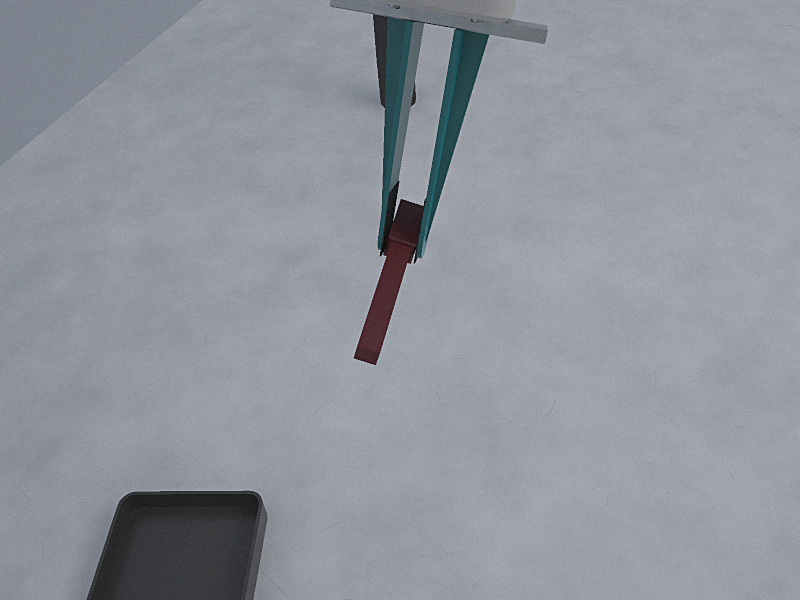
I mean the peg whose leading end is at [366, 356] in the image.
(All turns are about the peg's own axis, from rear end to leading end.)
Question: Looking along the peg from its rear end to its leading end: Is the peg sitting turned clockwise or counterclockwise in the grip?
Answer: counterclockwise
